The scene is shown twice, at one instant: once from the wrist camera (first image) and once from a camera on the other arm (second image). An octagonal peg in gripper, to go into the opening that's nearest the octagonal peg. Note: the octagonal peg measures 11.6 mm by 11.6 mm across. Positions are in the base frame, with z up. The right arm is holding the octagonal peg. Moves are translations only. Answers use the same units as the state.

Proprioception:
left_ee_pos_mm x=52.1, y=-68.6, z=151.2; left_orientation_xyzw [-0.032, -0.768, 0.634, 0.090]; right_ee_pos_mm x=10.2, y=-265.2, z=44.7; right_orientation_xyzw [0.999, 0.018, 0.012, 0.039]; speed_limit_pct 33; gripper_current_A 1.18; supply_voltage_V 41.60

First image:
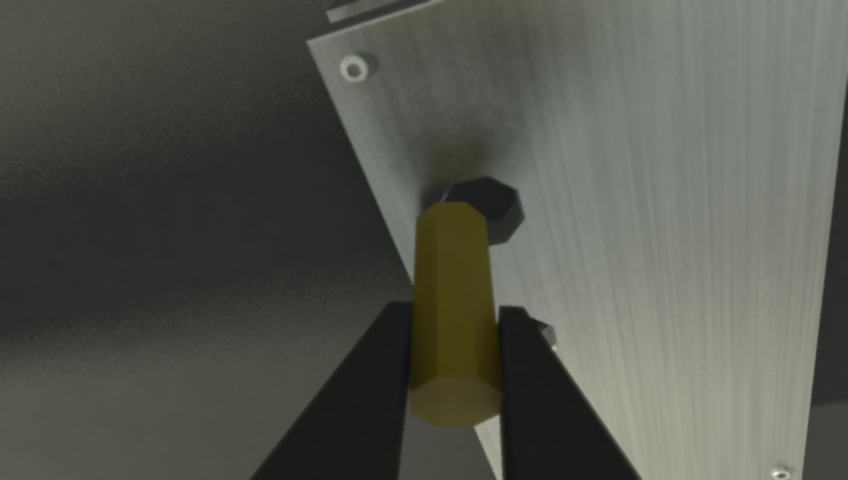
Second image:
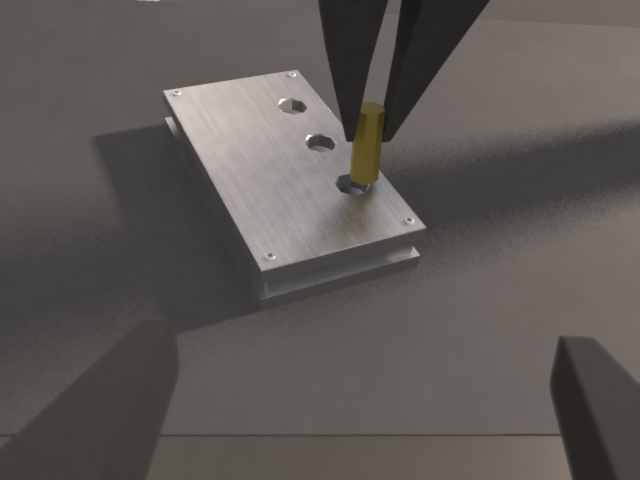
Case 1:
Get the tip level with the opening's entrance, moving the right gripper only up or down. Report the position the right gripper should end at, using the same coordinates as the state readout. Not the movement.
x=10.2, y=-265.2, z=42.0
